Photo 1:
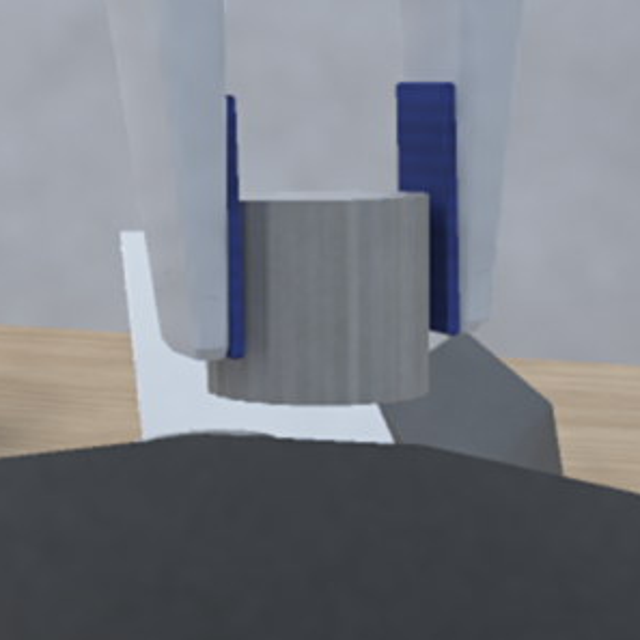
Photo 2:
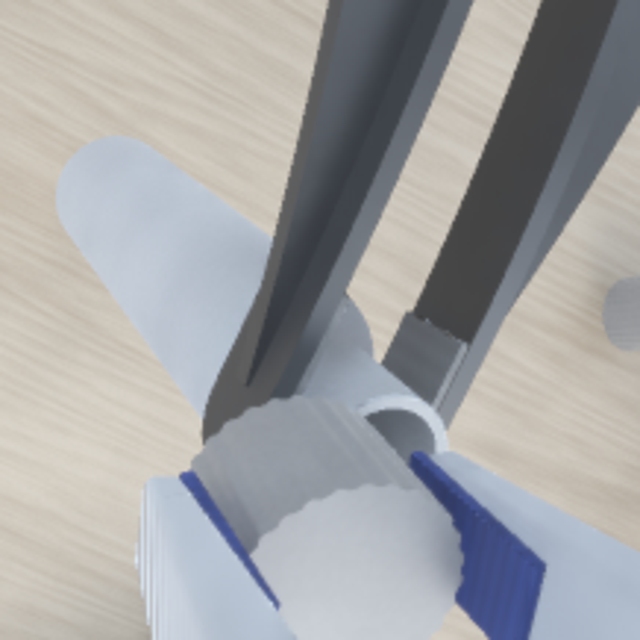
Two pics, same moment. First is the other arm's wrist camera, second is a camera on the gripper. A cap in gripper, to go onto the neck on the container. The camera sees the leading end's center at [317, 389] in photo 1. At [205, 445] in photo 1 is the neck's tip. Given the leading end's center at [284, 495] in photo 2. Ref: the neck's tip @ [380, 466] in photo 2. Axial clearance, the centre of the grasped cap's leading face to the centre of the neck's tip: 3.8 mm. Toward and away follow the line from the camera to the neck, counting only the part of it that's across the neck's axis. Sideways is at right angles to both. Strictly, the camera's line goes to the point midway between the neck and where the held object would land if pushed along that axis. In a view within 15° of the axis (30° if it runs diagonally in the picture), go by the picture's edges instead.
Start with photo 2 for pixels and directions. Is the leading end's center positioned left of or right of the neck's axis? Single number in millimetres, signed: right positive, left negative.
-8.2
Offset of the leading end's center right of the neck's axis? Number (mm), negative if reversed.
-8.2
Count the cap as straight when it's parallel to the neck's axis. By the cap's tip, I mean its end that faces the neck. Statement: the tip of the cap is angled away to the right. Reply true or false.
true
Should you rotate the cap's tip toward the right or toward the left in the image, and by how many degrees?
Toward the left, 3°
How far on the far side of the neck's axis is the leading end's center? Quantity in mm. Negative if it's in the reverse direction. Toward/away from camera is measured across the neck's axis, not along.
-7.4
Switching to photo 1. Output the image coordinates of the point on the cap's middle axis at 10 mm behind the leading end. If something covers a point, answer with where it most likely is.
[316, 277]
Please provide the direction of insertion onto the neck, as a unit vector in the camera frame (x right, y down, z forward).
[0.05, 0.99, 0.12]
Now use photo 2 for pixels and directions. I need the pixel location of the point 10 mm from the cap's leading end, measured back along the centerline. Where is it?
[318, 550]
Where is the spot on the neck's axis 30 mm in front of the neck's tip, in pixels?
[535, 624]
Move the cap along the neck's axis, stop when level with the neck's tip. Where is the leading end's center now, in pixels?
[270, 478]
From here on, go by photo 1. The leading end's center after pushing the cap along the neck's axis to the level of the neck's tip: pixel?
[318, 431]
